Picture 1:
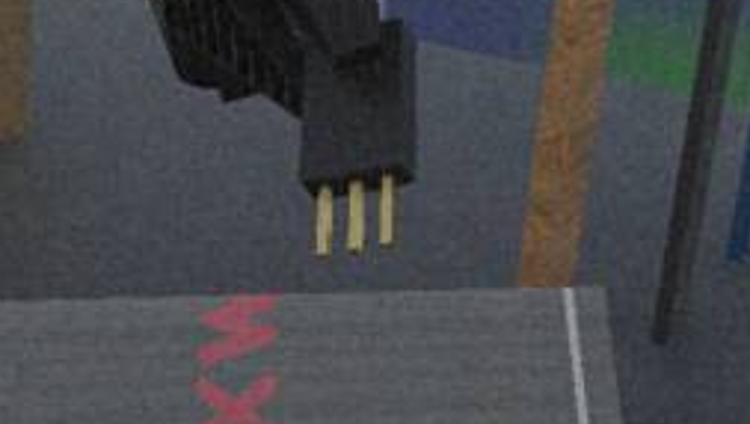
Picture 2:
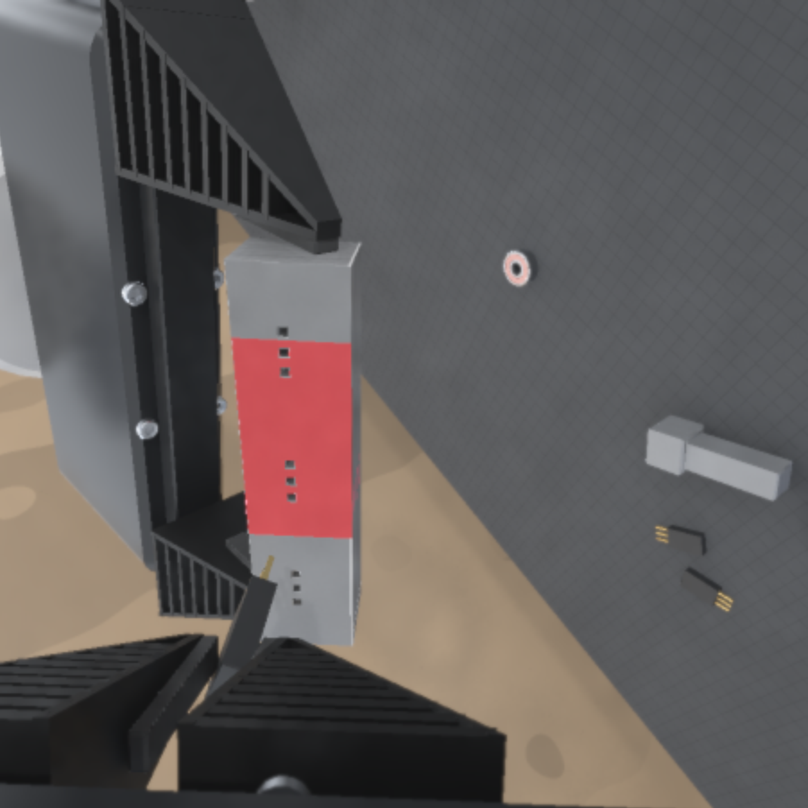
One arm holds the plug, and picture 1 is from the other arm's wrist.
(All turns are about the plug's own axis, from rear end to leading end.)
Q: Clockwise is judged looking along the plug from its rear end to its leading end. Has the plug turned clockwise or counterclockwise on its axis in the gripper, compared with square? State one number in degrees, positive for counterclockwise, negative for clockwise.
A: -23

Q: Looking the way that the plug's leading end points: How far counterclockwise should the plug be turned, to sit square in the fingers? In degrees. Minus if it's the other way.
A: 23

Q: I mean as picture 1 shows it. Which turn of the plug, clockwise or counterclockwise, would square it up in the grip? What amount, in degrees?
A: 23° clockwise
